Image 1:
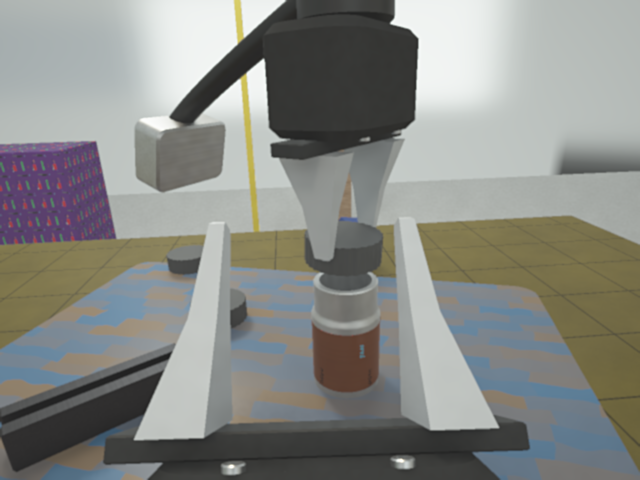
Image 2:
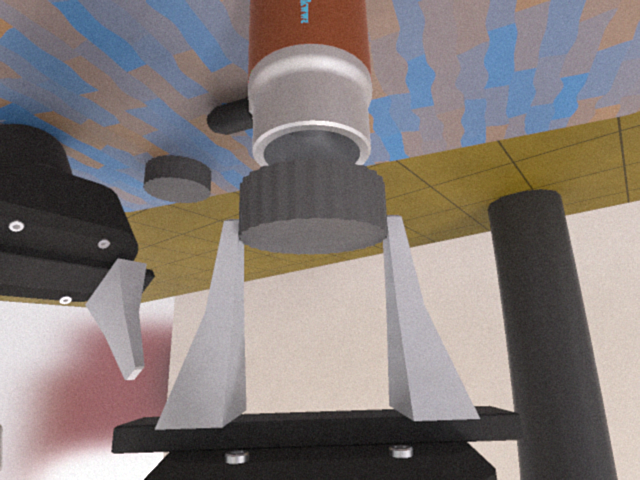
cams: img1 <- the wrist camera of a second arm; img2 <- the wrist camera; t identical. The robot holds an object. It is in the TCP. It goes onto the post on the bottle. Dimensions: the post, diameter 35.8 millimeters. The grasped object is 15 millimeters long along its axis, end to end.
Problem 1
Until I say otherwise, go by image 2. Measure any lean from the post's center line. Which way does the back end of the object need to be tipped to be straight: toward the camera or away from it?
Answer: The back end needs to be tipped toward the camera.

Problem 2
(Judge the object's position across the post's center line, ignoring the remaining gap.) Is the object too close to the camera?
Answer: Yes.
